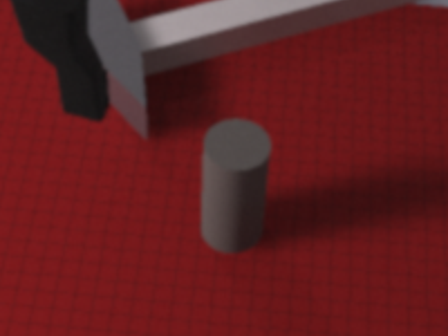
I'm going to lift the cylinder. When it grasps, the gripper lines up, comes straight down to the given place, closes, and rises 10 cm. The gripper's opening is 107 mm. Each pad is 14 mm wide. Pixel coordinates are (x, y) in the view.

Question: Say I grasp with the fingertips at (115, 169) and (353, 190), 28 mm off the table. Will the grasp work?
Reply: Yes.
